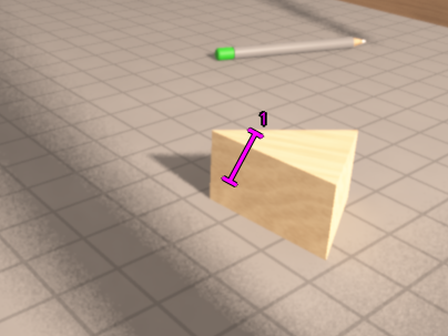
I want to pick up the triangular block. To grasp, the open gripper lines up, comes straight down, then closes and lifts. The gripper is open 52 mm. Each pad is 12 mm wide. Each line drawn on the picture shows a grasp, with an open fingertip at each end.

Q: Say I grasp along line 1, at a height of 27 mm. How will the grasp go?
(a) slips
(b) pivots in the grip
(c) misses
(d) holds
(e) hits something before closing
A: d
